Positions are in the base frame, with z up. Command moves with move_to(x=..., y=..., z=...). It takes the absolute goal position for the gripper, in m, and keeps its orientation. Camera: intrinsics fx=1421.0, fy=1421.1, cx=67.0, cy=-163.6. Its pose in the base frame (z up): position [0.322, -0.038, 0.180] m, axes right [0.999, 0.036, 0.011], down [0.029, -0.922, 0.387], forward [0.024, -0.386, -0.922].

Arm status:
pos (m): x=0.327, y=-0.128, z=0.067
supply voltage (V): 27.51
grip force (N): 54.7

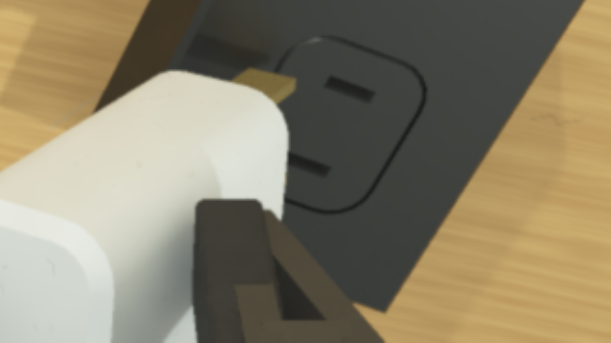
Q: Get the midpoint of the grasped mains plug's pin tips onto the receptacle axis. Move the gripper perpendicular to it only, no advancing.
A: move_to(x=0.336, y=-0.131, z=0.067)

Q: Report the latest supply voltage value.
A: 27.51 V

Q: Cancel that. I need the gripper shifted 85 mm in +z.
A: move_to(x=0.327, y=-0.128, z=0.152)
